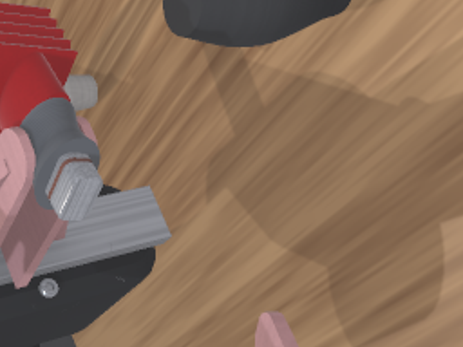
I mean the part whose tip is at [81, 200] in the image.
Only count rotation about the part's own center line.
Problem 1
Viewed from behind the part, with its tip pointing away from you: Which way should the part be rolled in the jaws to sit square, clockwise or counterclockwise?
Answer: Clockwise
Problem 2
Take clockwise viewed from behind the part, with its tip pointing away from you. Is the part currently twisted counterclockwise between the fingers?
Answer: Yes
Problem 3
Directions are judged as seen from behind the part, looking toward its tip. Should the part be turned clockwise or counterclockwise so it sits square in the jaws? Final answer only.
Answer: Clockwise
